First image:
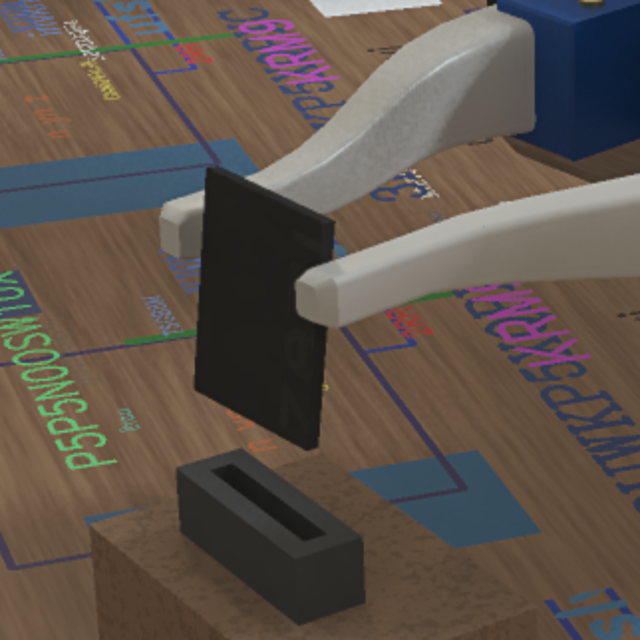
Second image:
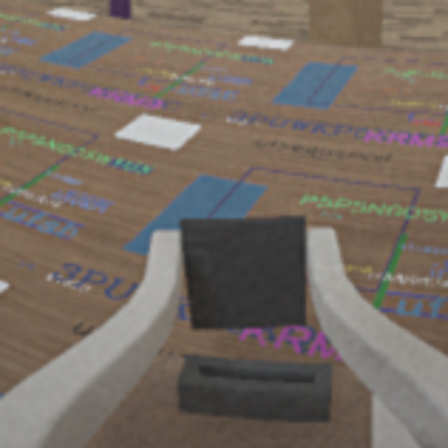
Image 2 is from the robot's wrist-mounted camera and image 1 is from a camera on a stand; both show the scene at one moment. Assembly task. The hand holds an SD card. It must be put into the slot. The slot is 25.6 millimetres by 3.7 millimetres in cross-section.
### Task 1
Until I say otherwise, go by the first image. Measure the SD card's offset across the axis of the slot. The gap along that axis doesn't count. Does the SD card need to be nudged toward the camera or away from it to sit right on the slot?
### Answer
Away from it
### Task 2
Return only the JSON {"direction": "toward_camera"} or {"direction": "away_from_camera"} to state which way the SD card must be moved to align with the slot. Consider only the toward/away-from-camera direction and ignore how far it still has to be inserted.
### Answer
{"direction": "away_from_camera"}
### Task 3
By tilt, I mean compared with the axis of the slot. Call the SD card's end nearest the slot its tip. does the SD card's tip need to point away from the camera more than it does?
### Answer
yes
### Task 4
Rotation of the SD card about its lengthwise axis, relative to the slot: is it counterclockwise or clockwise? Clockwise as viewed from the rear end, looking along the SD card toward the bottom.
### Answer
counterclockwise
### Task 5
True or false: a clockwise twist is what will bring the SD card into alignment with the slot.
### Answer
True
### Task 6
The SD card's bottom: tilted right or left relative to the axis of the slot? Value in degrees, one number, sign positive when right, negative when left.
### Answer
-6
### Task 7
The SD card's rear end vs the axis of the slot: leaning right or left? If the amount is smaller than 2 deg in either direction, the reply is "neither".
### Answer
right
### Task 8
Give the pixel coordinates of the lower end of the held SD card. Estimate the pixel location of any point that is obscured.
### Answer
(255, 419)
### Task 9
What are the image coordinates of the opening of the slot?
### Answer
(267, 501)
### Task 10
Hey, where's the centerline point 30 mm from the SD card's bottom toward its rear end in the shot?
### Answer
(268, 207)
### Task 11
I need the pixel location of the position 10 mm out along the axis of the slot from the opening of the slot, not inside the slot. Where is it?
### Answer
(263, 436)
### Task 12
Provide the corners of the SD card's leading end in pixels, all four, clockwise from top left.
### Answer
(193, 390), (205, 387), (318, 448), (306, 452)
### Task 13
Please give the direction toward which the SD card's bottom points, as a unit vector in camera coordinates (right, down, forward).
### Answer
[-0.13, 0.90, 0.41]
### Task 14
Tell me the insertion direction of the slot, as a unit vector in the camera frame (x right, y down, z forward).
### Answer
[-0.03, 0.87, 0.49]
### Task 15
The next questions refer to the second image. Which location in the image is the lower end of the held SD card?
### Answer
(248, 326)
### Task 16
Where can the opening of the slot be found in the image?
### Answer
(255, 375)
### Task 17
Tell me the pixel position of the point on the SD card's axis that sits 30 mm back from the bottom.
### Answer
(242, 227)
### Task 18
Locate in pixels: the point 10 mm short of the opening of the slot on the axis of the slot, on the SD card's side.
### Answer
(255, 344)
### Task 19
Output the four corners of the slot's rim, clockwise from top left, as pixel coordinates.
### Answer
(198, 364), (315, 372), (314, 383), (195, 375)
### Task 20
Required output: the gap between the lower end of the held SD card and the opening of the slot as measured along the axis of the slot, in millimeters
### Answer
13.8 mm
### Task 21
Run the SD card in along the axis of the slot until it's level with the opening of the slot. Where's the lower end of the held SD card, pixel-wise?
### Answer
(250, 368)
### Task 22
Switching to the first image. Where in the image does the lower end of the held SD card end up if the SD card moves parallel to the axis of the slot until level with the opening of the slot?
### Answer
(260, 509)
